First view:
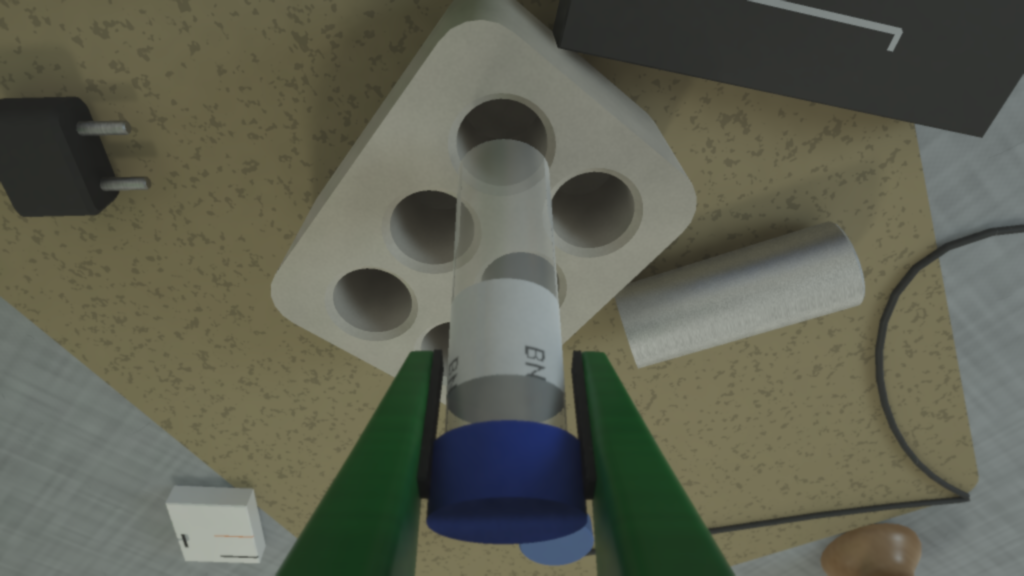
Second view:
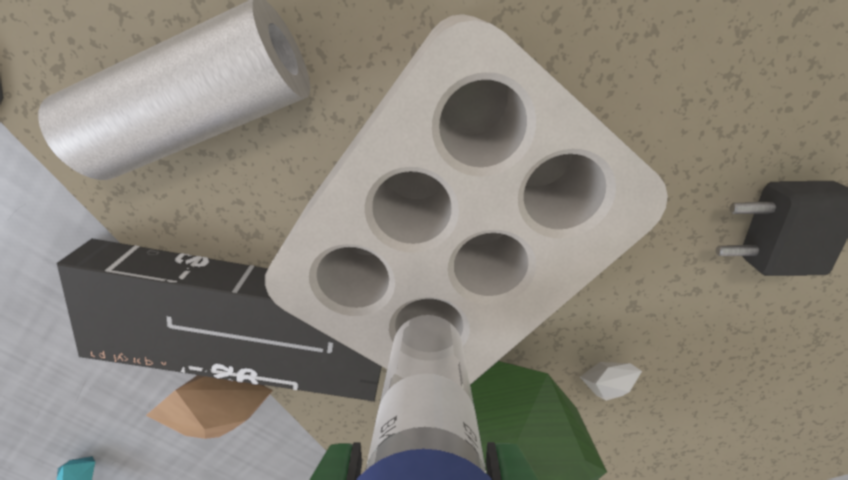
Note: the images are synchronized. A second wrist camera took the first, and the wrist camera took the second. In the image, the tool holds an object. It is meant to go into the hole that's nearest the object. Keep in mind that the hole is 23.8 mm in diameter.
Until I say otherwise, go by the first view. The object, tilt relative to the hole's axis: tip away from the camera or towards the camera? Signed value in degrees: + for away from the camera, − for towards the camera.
-19
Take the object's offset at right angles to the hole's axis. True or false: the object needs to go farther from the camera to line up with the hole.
False
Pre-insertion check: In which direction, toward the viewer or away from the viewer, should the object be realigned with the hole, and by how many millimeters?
Toward the viewer, 2 mm
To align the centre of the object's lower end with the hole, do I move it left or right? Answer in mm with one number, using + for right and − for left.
0
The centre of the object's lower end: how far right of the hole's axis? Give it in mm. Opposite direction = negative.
0
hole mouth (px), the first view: (502, 147)
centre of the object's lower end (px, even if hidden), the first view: (503, 171)
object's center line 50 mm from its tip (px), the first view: (505, 348)
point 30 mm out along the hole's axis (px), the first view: (502, 198)
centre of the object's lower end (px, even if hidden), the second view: (427, 347)
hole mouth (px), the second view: (429, 330)
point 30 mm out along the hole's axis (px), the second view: (428, 399)
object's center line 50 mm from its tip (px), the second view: (426, 443)
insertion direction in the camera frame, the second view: [0.02, -0.48, 0.88]
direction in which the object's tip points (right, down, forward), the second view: [0.02, -0.16, 0.99]
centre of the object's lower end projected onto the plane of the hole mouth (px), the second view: (428, 325)
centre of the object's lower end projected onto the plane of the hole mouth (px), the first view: (503, 154)
